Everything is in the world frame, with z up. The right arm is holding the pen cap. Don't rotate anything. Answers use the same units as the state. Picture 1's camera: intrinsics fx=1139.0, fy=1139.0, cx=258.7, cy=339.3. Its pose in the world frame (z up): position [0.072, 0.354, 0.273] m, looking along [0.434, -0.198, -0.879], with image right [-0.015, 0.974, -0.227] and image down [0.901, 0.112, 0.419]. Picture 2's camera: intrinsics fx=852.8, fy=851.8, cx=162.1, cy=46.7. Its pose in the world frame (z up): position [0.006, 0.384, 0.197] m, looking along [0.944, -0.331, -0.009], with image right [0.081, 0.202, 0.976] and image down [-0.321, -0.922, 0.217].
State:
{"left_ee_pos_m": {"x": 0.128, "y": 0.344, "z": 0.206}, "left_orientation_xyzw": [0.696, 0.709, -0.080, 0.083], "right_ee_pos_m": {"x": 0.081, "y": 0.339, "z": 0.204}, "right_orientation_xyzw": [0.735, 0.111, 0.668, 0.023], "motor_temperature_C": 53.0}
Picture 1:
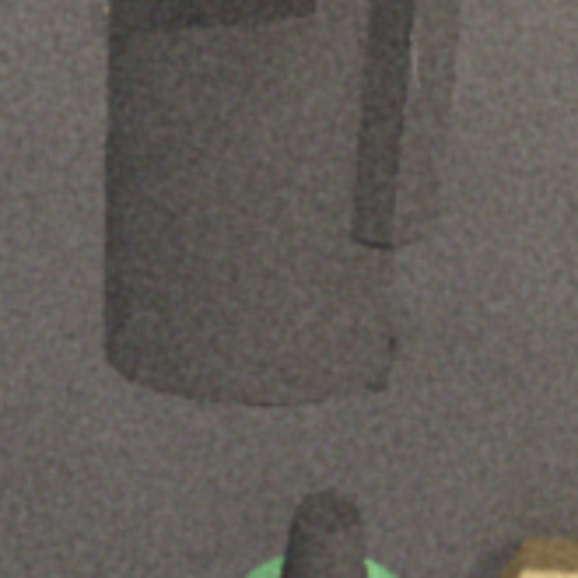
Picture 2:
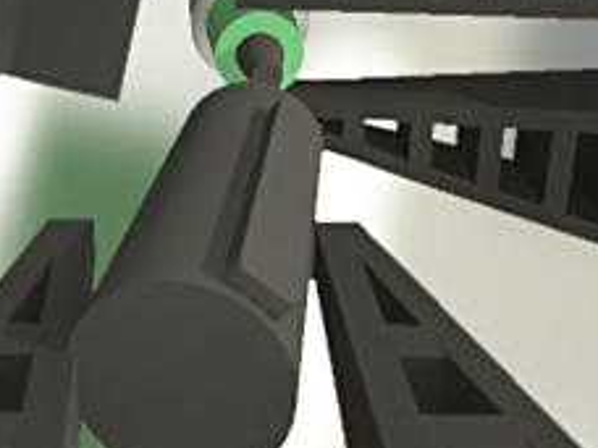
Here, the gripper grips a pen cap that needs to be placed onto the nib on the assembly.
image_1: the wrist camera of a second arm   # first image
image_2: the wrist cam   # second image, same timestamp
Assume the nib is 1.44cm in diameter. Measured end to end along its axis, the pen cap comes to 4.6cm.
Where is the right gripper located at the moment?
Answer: {"x": 0.081, "y": 0.339, "z": 0.204}
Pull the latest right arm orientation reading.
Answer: [0.735, 0.111, 0.668, 0.023]
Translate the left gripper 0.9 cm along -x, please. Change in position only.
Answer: {"x": -0.009, "y": 0.000, "z": 0.000}
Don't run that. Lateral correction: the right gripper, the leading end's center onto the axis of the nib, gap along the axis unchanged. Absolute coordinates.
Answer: {"x": 0.081, "y": 0.345, "z": 0.206}
